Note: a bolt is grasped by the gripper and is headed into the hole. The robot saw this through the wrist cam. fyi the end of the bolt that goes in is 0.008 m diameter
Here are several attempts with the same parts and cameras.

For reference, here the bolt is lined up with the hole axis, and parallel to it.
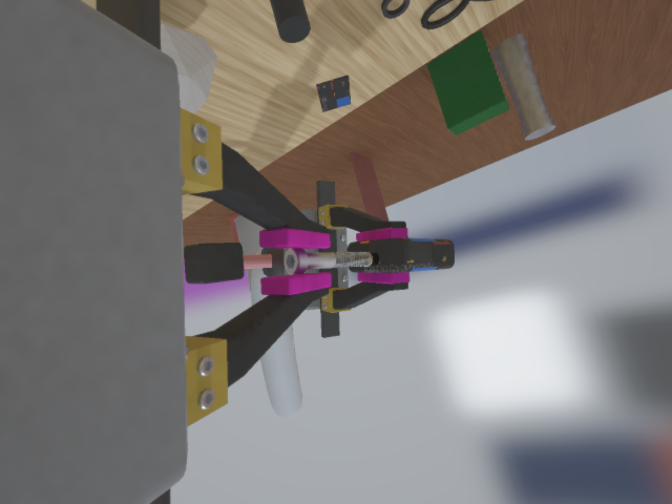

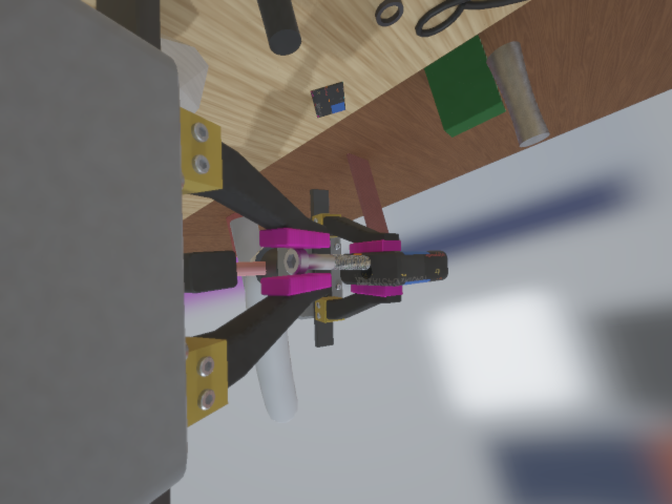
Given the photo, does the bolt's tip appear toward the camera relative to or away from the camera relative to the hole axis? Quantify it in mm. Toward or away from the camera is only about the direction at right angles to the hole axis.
1 mm toward
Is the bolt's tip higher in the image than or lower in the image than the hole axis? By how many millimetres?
5 mm higher
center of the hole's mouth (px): x=366, y=271
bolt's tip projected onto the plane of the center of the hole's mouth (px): x=366, y=262
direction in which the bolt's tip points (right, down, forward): [0.71, 0.04, 0.71]

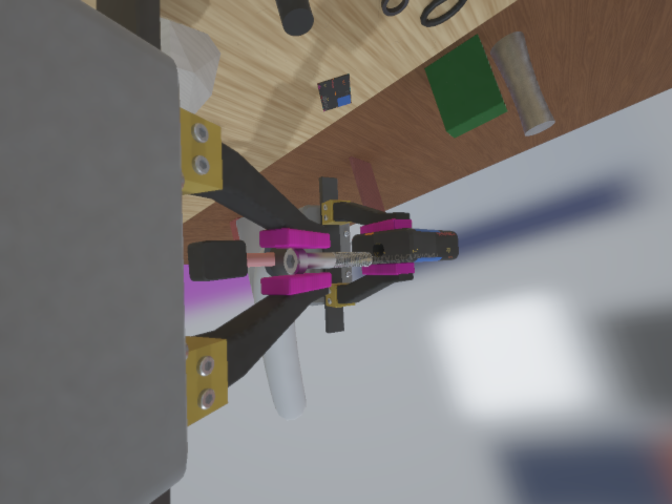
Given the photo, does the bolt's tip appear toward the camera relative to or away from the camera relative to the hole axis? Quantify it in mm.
1 mm away
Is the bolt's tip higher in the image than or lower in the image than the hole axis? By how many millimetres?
5 mm lower
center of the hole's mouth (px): x=378, y=249
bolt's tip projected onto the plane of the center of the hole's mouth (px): x=376, y=258
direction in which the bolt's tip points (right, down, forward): [0.74, -0.01, 0.68]

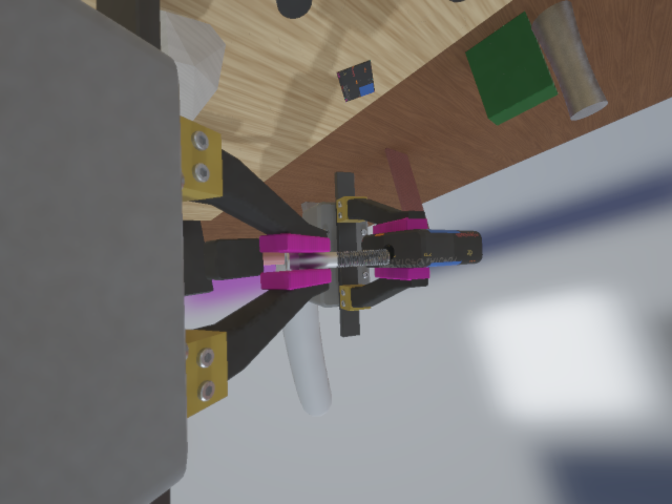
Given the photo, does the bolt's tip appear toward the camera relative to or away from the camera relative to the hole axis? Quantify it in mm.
0 mm
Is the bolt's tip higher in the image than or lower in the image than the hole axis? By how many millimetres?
2 mm lower
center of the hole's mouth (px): x=388, y=252
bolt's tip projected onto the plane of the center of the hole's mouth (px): x=388, y=256
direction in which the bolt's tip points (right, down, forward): [0.96, -0.04, 0.28]

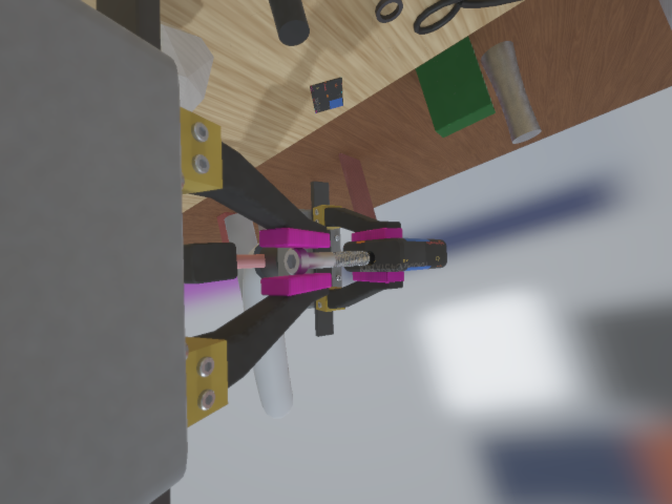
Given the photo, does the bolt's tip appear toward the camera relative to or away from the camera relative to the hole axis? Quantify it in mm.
2 mm toward
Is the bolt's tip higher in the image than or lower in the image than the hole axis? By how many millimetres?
0 mm
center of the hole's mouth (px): x=369, y=258
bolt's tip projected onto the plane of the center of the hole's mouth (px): x=371, y=257
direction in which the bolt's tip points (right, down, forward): [0.70, -0.02, 0.72]

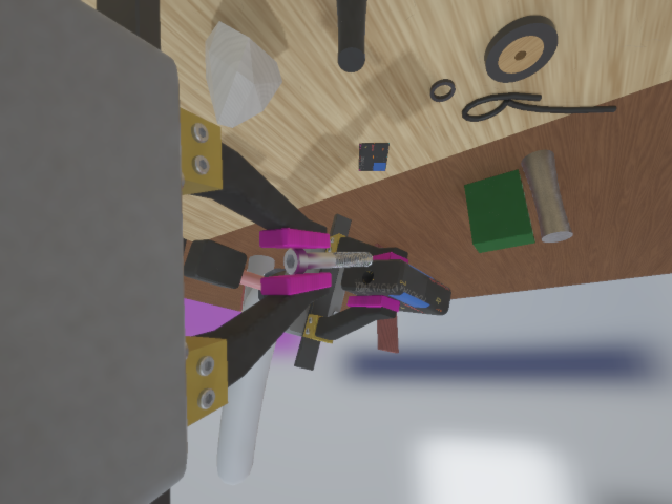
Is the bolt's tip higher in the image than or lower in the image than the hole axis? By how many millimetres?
9 mm higher
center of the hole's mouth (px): x=367, y=277
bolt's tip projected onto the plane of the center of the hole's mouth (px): x=372, y=261
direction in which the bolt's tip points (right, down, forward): [0.74, -0.01, 0.68]

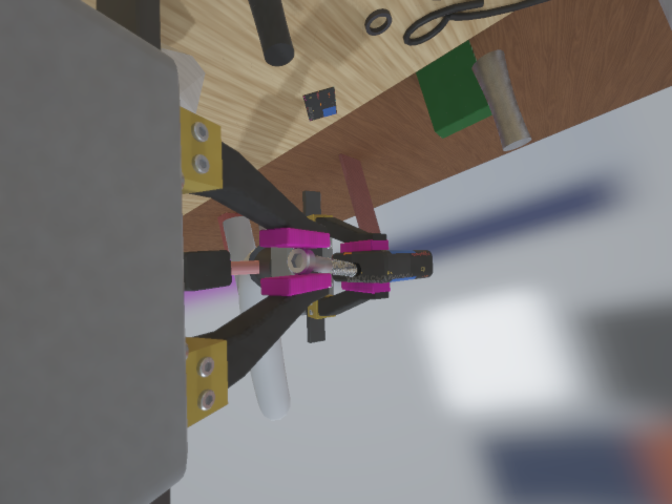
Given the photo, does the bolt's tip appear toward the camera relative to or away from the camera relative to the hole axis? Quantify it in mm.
3 mm toward
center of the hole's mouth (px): x=355, y=269
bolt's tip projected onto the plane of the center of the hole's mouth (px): x=359, y=269
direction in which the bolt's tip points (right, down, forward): [0.50, 0.12, 0.86]

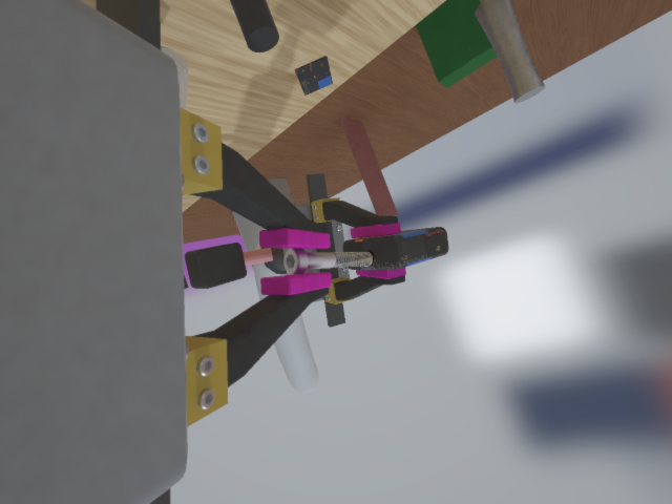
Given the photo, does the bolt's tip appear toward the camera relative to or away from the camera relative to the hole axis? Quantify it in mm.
5 mm toward
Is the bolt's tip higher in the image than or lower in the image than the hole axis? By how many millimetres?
1 mm lower
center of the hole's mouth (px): x=368, y=256
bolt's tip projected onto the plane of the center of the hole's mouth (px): x=375, y=257
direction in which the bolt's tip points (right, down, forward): [0.74, -0.01, 0.68]
